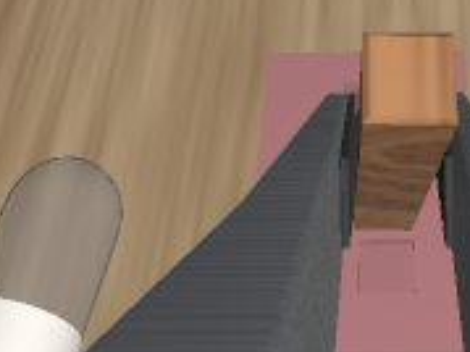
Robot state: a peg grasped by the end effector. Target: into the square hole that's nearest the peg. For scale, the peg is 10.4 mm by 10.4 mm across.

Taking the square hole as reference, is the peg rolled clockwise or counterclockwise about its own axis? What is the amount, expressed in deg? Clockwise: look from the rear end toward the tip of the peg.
0°
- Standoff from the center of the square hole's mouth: 21.7 mm
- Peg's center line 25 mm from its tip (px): (388, 173)
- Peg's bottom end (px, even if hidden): (382, 200)
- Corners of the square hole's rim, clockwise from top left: (359, 239), (414, 239), (415, 292), (358, 293)
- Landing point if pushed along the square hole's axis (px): (384, 255)
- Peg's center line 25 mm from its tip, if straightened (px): (379, 124)
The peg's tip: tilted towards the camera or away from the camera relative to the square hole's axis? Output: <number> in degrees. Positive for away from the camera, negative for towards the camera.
19
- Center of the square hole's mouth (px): (386, 265)
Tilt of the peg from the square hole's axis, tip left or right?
Left
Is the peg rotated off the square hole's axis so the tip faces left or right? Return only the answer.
Left
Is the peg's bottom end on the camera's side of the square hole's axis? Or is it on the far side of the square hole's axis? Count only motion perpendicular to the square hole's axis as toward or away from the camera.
Far side
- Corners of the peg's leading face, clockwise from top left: (356, 174), (407, 175), (407, 227), (356, 226)
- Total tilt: 19°
